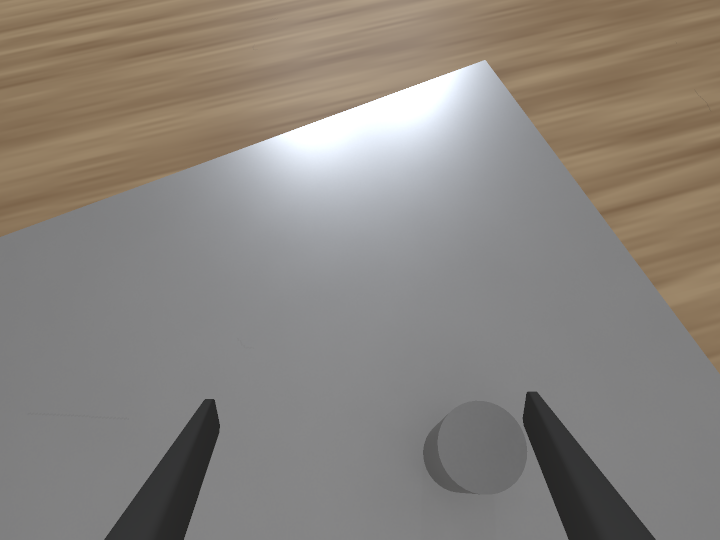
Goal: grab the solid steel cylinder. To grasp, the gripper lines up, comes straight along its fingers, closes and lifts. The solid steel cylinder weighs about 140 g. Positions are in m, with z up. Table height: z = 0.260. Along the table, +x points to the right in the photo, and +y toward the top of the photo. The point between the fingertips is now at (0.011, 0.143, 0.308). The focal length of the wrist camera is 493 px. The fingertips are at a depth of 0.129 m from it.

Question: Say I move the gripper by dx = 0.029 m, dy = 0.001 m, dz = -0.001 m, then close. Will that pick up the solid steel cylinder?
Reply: No.

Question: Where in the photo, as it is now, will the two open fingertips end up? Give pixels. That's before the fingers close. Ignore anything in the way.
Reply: (329, 410) and (635, 403)

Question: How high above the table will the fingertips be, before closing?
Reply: 0.047 m

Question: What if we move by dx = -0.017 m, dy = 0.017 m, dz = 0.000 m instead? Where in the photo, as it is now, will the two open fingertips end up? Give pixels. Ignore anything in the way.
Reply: (162, 347) and (452, 340)

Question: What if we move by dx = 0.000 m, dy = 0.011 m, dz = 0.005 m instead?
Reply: (217, 366) and (524, 358)
